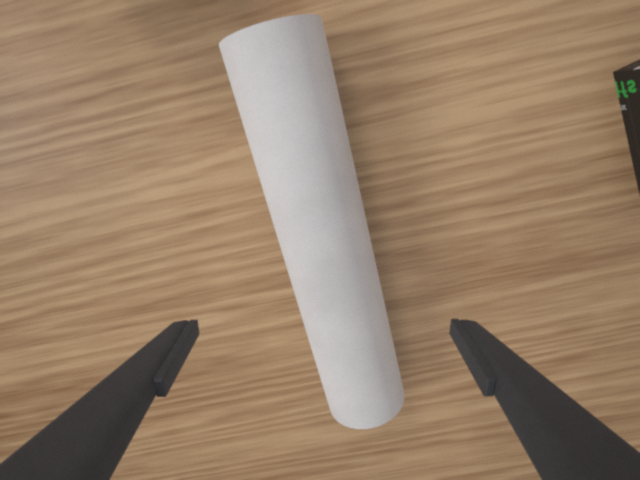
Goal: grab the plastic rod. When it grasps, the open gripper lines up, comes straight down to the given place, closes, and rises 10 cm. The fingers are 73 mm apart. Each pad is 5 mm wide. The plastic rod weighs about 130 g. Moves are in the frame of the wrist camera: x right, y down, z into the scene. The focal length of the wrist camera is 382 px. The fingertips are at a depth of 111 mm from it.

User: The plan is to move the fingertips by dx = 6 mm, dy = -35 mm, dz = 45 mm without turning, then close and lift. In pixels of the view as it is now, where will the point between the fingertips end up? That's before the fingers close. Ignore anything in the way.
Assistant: (336, 217)

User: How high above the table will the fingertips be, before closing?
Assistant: 7 mm

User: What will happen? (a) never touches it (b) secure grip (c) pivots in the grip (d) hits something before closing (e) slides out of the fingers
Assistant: b

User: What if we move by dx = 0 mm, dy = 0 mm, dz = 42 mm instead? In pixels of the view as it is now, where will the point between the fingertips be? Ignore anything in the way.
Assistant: (322, 302)

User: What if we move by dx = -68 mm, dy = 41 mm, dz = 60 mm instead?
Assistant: (171, 386)

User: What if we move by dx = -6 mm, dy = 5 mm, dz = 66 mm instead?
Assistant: (310, 304)

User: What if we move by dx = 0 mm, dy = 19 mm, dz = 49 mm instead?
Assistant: (322, 344)

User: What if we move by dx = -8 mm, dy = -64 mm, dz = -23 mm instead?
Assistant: (290, 73)
